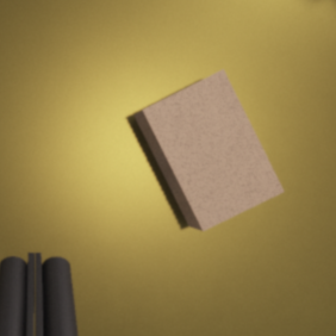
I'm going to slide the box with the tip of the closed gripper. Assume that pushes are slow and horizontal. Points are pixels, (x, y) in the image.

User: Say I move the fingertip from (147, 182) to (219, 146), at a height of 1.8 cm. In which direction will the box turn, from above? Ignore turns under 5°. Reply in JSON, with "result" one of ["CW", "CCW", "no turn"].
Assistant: {"result": "no turn"}
